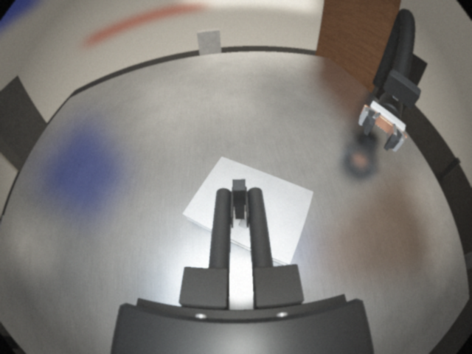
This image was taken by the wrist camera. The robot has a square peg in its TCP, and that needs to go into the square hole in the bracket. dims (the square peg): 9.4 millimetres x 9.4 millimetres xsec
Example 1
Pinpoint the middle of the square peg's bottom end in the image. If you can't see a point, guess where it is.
(239, 215)
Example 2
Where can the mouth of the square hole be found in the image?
(244, 223)
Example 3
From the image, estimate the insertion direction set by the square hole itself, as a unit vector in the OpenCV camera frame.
[0.03, 0.55, 0.83]
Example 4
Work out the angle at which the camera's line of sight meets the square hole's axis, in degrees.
19°
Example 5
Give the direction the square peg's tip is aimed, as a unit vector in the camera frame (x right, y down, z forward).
[0.03, 0.55, 0.83]
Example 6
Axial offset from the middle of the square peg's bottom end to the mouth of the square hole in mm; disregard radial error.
Hard to tell from this far: probably 0 to 19 mm. A closer look would settle it.
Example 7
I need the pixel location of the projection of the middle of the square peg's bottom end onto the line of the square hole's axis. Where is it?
(244, 221)
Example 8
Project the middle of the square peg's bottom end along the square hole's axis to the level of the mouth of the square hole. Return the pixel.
(239, 217)
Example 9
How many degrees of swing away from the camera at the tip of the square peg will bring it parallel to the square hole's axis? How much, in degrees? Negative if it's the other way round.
0
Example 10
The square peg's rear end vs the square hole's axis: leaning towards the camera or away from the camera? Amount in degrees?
0°
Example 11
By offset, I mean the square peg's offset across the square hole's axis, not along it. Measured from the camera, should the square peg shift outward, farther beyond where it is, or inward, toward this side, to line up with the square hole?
Inward
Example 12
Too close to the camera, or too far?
Too far.
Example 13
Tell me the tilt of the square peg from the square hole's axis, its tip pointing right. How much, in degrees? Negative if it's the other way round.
0
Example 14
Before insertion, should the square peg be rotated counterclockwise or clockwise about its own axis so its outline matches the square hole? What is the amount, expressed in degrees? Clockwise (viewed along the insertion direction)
Can't tell exactly from this view: probably between 43° clockwise and 15° clockwise. I'd look again from closer, or from another side.
